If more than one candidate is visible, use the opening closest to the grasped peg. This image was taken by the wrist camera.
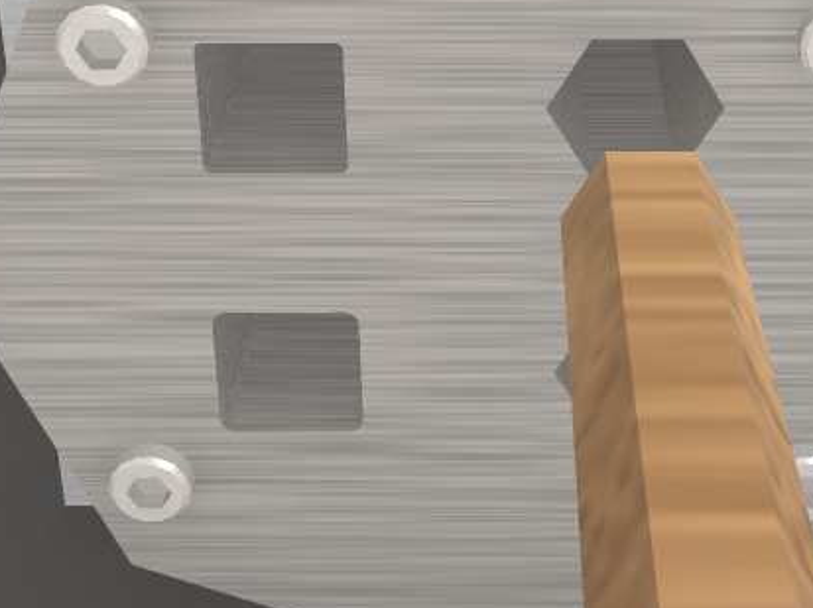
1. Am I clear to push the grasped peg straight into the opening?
Yes. It's lined up and straight, so push it straight in.
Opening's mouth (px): (635, 108)
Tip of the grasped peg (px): (647, 217)
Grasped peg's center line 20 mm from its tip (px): (679, 427)
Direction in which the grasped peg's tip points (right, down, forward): [0.00, -0.37, 0.93]
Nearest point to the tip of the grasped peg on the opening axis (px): (651, 217)
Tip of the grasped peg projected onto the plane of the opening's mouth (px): (631, 109)
